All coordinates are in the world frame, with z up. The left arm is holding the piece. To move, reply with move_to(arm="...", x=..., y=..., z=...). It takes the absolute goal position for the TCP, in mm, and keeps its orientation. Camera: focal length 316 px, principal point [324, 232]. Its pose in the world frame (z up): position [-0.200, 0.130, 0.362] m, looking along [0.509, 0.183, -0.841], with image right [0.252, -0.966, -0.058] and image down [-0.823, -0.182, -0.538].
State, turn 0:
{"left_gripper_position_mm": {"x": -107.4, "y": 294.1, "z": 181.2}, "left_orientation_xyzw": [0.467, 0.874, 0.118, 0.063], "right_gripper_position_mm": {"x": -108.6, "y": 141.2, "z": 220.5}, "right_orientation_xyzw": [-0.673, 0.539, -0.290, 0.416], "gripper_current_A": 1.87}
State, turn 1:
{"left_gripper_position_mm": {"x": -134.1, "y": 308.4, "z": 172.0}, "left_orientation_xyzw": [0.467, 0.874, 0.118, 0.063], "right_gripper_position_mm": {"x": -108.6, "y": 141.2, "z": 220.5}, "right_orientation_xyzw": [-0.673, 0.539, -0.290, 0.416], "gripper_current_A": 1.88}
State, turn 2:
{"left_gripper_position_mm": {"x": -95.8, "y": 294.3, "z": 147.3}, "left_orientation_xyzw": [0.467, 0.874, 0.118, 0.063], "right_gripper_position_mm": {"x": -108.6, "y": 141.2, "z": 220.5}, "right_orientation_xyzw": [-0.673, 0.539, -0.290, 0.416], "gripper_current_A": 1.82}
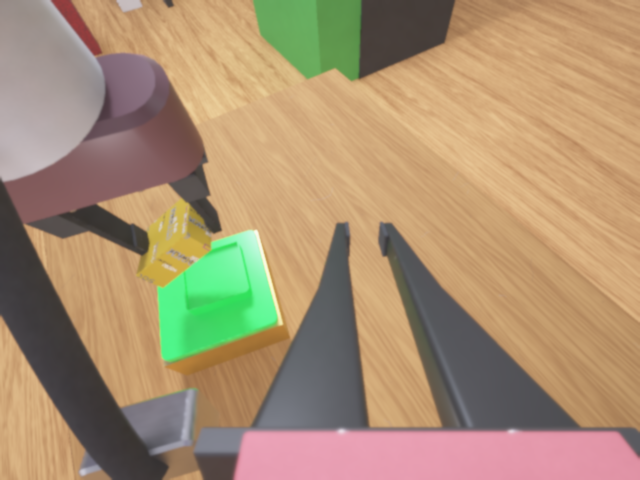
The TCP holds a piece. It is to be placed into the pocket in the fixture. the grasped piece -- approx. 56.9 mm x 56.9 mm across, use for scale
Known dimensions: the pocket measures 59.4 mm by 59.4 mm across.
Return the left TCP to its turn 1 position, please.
move_to(arm="left", x=-134.1, y=308.4, z=172.0)
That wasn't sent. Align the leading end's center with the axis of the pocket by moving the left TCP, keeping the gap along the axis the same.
move_to(arm="left", x=-94.4, y=294.9, z=147.3)
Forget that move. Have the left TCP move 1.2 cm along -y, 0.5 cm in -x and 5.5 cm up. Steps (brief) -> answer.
Now at {"x": -95.8, "y": 294.3, "z": 147.3}
Move by {"x": -5.0, "y": -12.0, "z": 55.0}
x: -95.8 - 5.0 = -100.8
y: 294.3 - 12.0 = 282.3
z: 147.3 + 55.0 = 202.3
So: move_to(arm="left", x=-100.8, y=282.3, z=202.3)
